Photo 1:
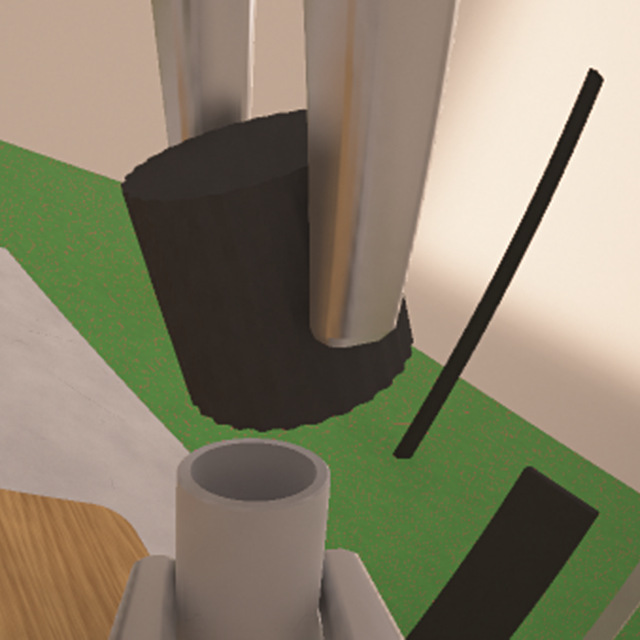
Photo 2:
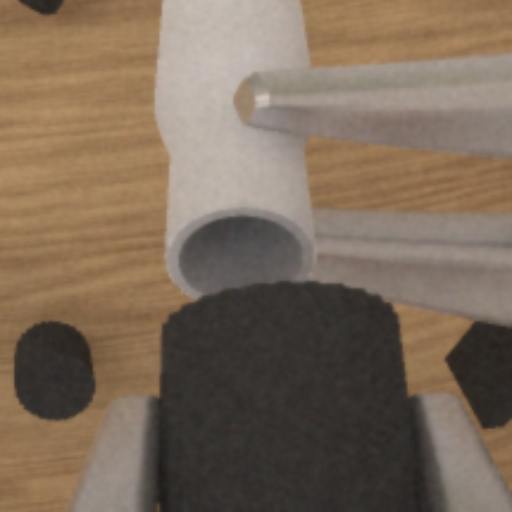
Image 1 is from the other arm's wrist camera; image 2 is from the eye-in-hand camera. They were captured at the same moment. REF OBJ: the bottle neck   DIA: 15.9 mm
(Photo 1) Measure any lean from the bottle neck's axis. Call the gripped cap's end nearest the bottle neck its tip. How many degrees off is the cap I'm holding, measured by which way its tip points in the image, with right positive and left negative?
15°
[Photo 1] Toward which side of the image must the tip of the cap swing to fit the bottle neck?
Left
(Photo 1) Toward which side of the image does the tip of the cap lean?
Right
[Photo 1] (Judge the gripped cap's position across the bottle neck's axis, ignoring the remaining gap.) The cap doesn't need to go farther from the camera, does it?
Yes, it does.
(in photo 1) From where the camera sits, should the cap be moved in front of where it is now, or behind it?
behind
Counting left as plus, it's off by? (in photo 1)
-4.1 mm
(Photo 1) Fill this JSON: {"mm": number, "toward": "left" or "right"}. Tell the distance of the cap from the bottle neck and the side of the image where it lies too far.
{"mm": 4.1, "toward": "right"}
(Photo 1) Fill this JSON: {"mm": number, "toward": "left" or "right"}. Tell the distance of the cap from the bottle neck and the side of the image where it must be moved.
{"mm": 4.1, "toward": "left"}
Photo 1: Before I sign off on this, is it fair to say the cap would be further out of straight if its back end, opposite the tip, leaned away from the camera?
No
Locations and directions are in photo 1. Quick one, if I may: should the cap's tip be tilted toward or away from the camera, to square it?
Toward
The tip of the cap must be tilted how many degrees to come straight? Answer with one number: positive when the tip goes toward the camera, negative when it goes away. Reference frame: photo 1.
+10°
